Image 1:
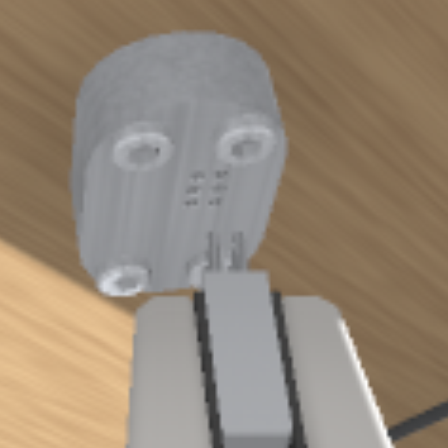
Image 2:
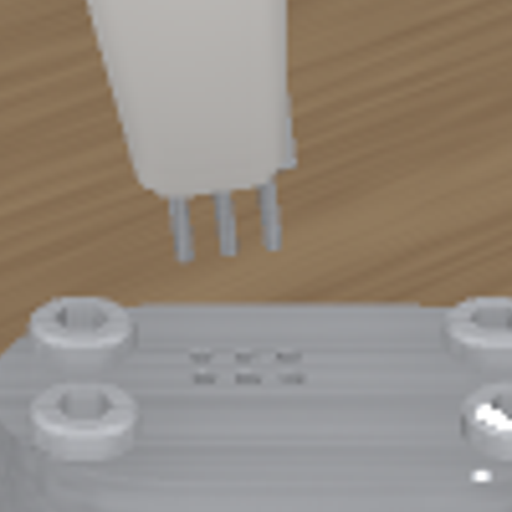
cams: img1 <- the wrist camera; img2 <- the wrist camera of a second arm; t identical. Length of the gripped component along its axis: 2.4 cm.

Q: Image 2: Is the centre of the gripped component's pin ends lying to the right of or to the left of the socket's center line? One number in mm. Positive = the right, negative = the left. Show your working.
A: Tip at (228, 239), socket at (246, 366)
Gap along the axis ≈ 8.3 mm
Pushed straight in, it lands at (223, 366)
Its miss has a component of 22.1 px to the left
Scale that way ≈ 17.18 px/mm
Offset = 22.1 / 17.18 = 1.3 mm
So: -1.3
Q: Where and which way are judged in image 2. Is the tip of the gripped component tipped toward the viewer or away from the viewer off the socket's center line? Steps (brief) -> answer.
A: If it were straight, the gripped component would be seen about 63° from end-on
It's seen about 57° from end-on
Its tail end leans 63 - 57 = 6° toward the viewer, so its tip points away from the viewer
So: away
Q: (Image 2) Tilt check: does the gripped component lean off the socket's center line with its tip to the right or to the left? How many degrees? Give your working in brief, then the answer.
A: Tip at (228, 239)
10 mm back along its center line: (208, 90)
If it were straight, that would be at (233, 80)
The difference has a component of 24.9 px to the left
At about 17.95 px/mm, that's 24.9 / 17.95 = 1.4 mm
Its tail end leans asin(1.4 / 10) = 8° that way, so its tip points to the right
So: right, 8 degrees
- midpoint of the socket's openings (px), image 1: (206, 190)
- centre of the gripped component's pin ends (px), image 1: (222, 251)
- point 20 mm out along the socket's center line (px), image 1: (242, 364)
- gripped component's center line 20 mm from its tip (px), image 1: (247, 424)
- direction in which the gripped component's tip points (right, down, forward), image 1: [-0.01, -0.68, 0.73]
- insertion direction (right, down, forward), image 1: [-0.09, -0.78, 0.62]
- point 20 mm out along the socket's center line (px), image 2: (257, 53)
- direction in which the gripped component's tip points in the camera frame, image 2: [0.14, 0.82, 0.55]
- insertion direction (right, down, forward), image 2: [-0.01, 0.88, 0.48]
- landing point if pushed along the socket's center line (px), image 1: (208, 182)
